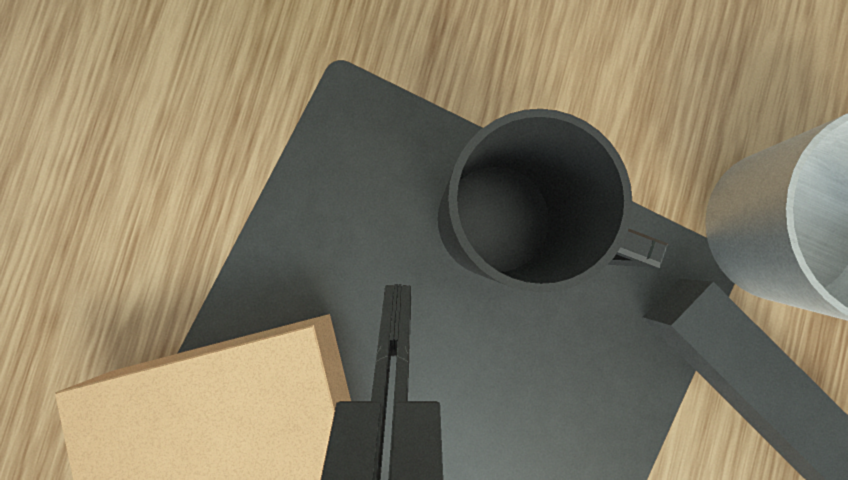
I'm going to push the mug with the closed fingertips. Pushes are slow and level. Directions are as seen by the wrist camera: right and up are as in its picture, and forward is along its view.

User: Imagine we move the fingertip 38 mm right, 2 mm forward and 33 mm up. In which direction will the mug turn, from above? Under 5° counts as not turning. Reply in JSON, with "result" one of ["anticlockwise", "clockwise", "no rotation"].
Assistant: {"result": "clockwise"}

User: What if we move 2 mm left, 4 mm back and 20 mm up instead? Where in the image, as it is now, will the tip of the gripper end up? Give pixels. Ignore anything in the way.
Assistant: (394, 251)

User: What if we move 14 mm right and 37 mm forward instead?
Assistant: (427, 282)

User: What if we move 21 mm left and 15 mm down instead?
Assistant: (354, 325)

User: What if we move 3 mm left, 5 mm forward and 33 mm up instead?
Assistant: (394, 224)

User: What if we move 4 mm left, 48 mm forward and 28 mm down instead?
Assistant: (398, 323)

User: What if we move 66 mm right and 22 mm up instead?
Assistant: (537, 245)

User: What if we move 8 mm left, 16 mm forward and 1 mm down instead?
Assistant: (386, 289)

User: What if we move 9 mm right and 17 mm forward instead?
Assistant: (418, 287)
